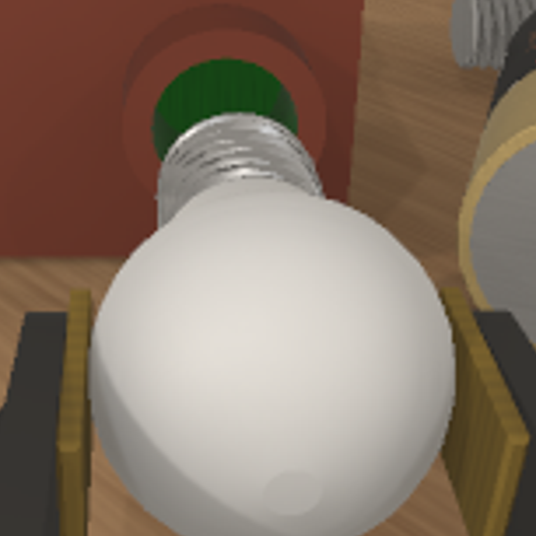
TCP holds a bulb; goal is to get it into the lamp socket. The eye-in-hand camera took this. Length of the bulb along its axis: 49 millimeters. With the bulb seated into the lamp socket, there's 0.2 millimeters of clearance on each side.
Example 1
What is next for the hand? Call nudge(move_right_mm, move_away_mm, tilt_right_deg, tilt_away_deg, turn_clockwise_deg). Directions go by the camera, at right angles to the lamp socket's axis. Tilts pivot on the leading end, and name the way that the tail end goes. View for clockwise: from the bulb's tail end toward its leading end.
nudge(0.0, 0.0, 0, 0, 0)
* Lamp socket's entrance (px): (225, 128)
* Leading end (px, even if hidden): (235, 183)
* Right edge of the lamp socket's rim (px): (296, 114)
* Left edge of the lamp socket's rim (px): (153, 142)
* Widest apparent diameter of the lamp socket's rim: 147 px
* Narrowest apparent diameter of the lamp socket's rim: 135 px
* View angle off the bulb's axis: 25°
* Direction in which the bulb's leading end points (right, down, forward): [0.01, -0.48, 0.88]
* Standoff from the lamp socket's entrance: 0.0157 m
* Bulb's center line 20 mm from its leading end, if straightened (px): (253, 276)
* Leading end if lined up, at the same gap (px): (235, 183)
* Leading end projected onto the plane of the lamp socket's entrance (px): (225, 128)
